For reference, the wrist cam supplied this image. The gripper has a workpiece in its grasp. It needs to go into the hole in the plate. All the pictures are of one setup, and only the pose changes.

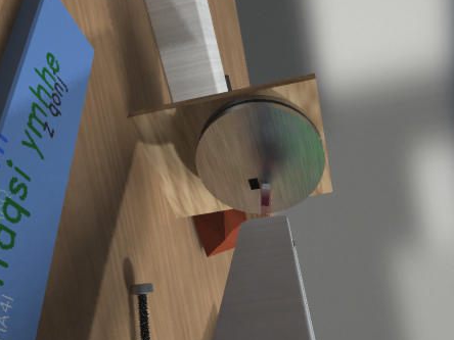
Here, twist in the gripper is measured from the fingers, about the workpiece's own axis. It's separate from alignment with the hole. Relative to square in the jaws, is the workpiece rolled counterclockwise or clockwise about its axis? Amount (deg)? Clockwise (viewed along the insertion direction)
Clockwise, 18°

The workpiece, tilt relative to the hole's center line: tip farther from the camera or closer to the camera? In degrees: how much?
Closer, 4°

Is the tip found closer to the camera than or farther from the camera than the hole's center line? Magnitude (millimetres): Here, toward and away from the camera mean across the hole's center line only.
Farther, 1.4 mm

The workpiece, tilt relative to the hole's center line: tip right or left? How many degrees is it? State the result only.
0°

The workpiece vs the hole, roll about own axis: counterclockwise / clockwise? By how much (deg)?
Clockwise, 18°

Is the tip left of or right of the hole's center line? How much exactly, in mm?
Right, 4.8 mm
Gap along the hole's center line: 0.5 mm

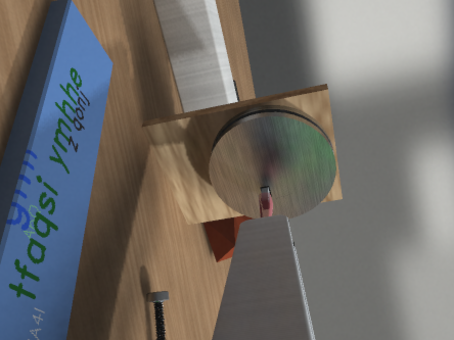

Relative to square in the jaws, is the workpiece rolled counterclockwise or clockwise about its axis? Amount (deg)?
0°

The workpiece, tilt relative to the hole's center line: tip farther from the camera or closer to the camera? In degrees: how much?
0°

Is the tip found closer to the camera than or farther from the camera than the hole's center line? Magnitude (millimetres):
0.0 mm

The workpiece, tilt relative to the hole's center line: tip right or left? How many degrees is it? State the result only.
0°

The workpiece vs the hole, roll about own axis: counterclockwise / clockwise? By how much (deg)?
0°

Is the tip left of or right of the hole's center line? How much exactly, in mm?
0.0 mm
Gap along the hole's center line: 0.2 mm

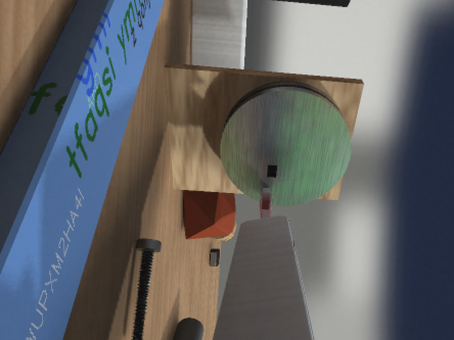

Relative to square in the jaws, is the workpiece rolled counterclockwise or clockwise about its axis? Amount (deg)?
Clockwise, 16°

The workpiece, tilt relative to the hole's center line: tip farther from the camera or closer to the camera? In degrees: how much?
Closer, 3°

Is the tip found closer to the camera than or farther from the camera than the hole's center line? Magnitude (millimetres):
Farther, 10.2 mm

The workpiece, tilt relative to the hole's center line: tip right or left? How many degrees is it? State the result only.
0°

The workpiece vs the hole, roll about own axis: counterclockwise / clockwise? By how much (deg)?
Counterclockwise, 1°

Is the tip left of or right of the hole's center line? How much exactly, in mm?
Left, 2.4 mm
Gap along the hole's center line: 0.3 mm

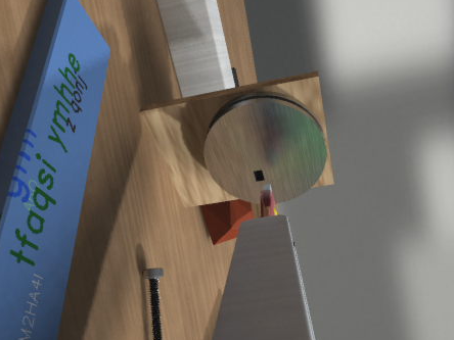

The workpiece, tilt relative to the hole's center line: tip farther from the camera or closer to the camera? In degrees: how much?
Closer, 2°

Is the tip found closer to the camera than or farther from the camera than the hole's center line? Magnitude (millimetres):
Closer, 1.2 mm

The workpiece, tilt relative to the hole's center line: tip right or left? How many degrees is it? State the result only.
Right, 1°

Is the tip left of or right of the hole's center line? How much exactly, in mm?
Right, 4.1 mm
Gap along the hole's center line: 10.1 mm

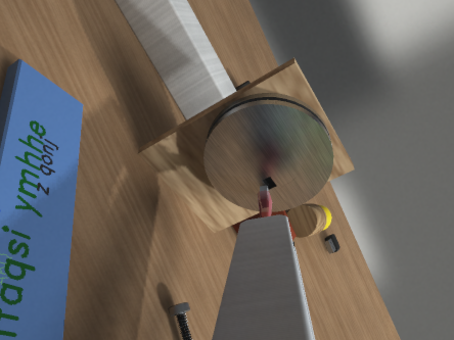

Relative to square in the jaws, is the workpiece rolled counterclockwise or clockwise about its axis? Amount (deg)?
0°

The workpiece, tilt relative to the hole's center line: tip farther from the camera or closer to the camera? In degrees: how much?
Closer, 1°

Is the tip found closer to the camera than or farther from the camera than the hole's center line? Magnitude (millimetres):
Farther, 3.4 mm

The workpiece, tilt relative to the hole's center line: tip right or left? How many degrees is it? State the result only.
Left, 1°

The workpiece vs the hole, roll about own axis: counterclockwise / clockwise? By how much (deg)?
Clockwise, 18°

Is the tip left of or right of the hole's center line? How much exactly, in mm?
Left, 2.0 mm
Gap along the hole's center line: 0.2 mm

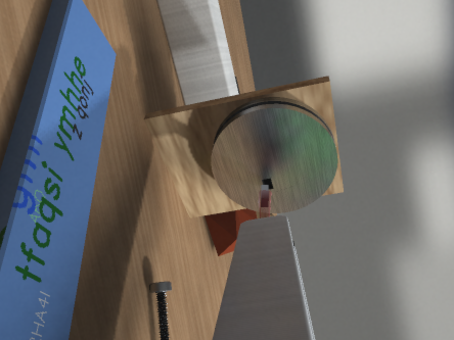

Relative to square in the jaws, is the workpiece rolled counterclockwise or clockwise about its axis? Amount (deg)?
Clockwise, 16°

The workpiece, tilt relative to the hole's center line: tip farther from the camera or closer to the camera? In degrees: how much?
Closer, 3°

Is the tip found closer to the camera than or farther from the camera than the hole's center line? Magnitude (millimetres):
Farther, 0.3 mm

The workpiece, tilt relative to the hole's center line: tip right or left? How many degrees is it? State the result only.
Left, 1°

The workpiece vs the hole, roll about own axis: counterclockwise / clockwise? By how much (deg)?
Clockwise, 16°

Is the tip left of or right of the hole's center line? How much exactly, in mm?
Left, 1.3 mm
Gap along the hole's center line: 3.0 mm

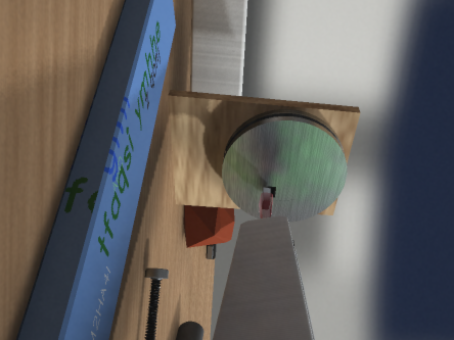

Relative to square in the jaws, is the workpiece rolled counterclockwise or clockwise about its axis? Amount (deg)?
Clockwise, 23°

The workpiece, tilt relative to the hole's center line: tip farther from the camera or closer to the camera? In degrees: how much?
0°

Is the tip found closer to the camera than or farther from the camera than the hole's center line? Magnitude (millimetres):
Closer, 1.1 mm

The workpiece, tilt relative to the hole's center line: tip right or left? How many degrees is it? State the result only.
0°

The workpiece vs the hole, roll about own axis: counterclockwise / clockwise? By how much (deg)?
Clockwise, 5°

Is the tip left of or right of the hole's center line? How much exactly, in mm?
Left, 2.2 mm
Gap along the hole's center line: 1.5 mm

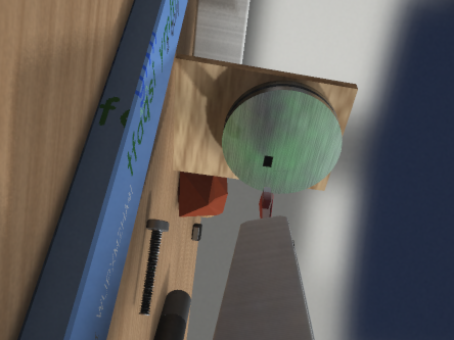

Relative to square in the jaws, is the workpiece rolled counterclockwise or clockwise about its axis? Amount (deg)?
Clockwise, 25°

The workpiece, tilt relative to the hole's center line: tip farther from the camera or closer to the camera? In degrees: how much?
Closer, 1°

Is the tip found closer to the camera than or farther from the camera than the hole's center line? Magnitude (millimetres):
Farther, 4.1 mm

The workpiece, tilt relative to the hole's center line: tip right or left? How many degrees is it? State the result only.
0°

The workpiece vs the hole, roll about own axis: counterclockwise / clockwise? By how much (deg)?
Clockwise, 3°

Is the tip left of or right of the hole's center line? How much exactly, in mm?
Left, 0.6 mm
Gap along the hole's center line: 16.2 mm
